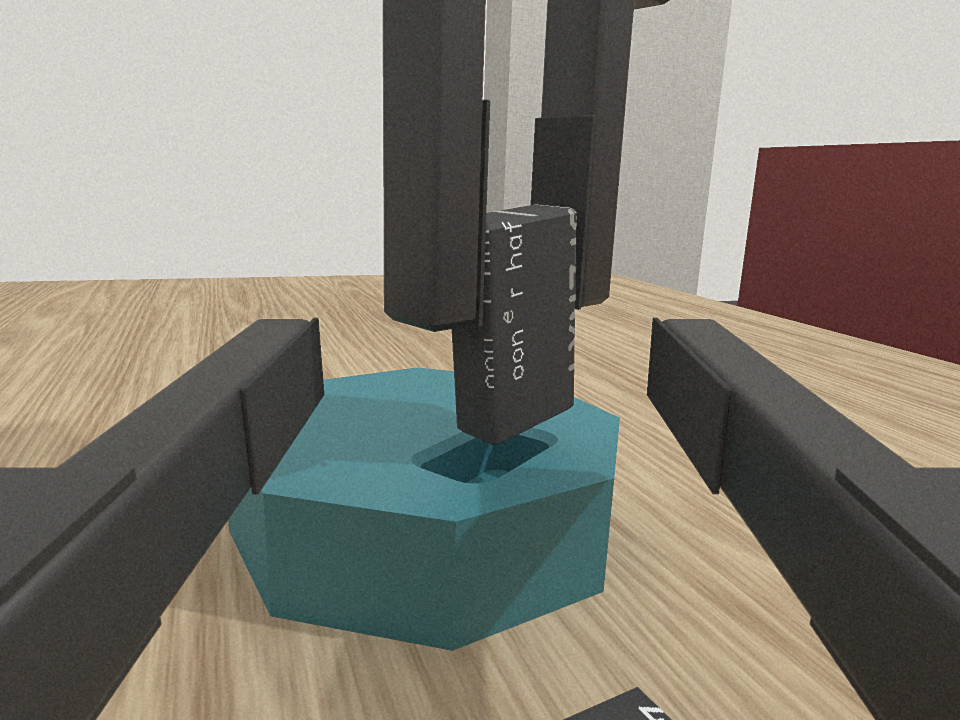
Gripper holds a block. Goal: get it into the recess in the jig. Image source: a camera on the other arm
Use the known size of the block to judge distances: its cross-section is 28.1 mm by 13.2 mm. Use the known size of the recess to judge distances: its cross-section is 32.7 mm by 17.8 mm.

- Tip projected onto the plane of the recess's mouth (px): (515, 445)
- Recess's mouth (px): (488, 448)
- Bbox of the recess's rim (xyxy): [412, 420, 555, 483]
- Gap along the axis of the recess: 7 mm
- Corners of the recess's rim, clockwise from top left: (412, 460), (496, 420), (555, 437), (477, 483)
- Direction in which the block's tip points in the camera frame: [0.03, 0.93, 0.35]
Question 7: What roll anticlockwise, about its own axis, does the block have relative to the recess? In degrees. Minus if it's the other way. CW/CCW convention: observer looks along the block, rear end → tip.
-11
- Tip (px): (517, 418)
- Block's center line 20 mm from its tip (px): (515, 337)
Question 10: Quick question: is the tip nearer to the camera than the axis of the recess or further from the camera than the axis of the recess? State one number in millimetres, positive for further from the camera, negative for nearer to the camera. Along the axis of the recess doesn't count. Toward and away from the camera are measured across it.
3
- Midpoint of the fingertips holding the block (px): (506, 311)
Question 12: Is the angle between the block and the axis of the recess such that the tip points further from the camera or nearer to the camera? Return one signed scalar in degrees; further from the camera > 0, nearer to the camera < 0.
6
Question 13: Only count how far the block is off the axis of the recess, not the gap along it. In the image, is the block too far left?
No
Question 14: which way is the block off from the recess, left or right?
right
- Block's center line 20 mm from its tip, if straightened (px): (521, 335)
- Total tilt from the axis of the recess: 7 degrees
